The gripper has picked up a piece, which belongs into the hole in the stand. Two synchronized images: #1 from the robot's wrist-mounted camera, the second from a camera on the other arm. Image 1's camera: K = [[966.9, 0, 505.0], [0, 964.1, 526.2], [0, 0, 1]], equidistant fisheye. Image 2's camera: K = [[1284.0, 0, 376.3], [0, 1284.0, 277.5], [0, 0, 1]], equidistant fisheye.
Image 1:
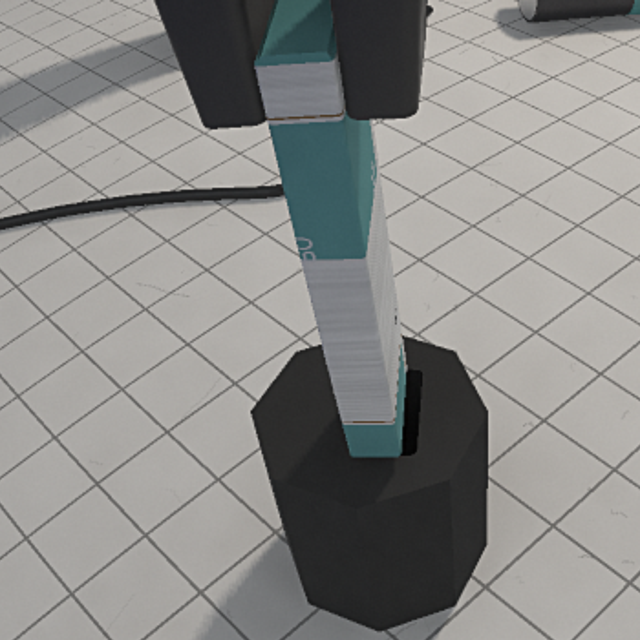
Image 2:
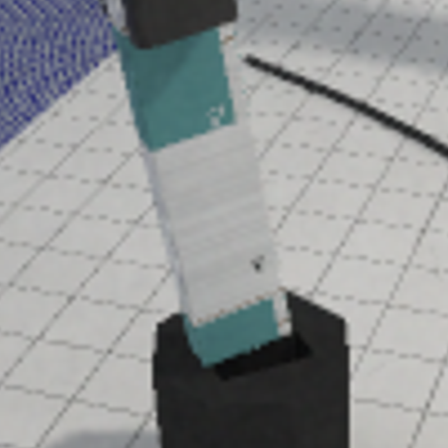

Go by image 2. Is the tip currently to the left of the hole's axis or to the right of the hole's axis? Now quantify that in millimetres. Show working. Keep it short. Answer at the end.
Tip at (241, 341), hole at (259, 355)
Gap along the axis ≈ 3.5 mm
Pushed straight in, it lands at (242, 354)
Its miss has a component of 17.0 px to the left
Scale that way ≈ 4.45 px/mm
Offset = 17.0 / 4.45 = 3.8 mm
Answer: 3.8 mm left
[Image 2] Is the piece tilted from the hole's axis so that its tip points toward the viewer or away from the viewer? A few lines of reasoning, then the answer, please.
If it were straight, the piece would be seen about 55° from end-on
It's seen about 54° from end-on
Its tail end leans 55 - 54 = 1° toward the viewer, so its tip points away from the viewer
Answer: Away
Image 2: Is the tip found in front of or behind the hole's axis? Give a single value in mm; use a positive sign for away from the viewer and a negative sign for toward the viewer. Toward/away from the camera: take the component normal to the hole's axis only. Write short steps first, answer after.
Image 2: tip at (241, 341), hole at (259, 355)
Image 1: tip at (379, 411), hole at (393, 410)
Let g be the gap along the axis, d the offset away from image 2's camera, and s the offset to the right in image 2
s ≈ -3.8 mm
In image 2 it looks 3.3 mm out along the axis: 0.81 g + 0.58 d = 3.3
In image 1 it looks -2.6 mm across the axis (right is positive): -0.87 d + 0.49 s = -2.6
Solving: g = 3.5 mm, d = 0.8 mm
Answer: 0.8
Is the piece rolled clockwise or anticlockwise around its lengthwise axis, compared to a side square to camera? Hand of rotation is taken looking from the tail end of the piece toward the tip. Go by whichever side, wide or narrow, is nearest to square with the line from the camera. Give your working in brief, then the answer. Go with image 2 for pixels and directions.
Across its tip, its midline runs from (200, 357) to (282, 325)
Square to the camera, that would run from (198, 351) to (285, 331)
So it's rolled about 14° anticlockwise
Answer: Anticlockwise
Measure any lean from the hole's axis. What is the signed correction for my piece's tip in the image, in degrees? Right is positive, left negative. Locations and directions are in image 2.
-8°
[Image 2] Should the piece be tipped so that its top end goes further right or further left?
right
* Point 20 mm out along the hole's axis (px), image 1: (385, 338)
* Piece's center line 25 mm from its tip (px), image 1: (363, 330)
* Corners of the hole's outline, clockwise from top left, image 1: (371, 369), (423, 369), (416, 455), (361, 455)
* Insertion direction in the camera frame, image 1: [-0.02, 0.57, 0.82]
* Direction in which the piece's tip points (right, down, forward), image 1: [0.00, 0.45, 0.89]
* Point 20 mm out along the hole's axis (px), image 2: (255, 280)
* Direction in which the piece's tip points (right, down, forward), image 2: [0.12, 0.81, 0.57]
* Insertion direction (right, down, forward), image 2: [-0.01, 0.84, 0.54]
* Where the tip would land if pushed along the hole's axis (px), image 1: (381, 423)
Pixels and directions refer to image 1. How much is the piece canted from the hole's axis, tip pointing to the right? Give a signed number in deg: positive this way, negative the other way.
2
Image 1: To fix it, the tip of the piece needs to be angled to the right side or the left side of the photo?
It needs to be angled to the left side.
